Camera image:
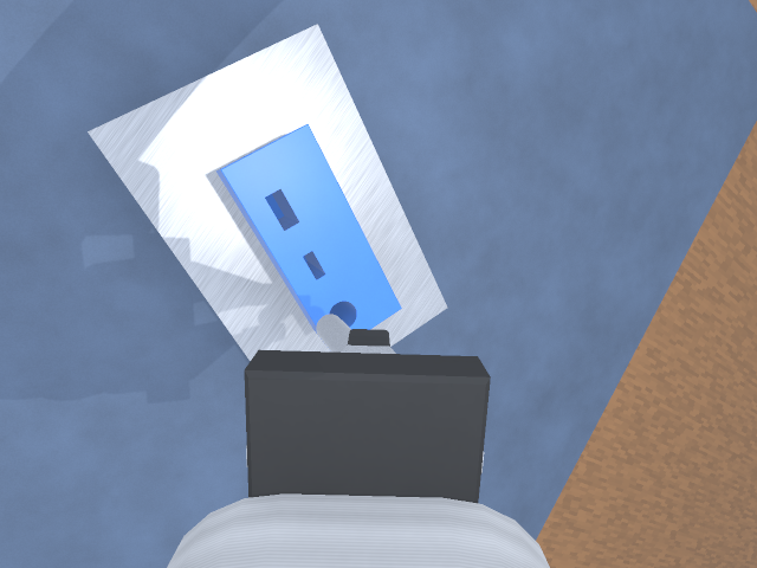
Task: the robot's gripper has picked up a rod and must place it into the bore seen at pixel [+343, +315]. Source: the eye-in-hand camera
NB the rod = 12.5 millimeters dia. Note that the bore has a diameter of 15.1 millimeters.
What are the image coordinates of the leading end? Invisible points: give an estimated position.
[328, 326]

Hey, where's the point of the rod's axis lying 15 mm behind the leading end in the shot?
[338, 336]

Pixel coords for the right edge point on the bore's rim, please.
[356, 313]

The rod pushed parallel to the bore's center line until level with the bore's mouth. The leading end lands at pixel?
[317, 314]

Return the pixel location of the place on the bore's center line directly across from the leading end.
[355, 327]

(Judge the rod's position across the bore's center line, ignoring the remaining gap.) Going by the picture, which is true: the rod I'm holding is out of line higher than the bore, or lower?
higher

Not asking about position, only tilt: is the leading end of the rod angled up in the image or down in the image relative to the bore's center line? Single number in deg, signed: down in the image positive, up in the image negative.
0
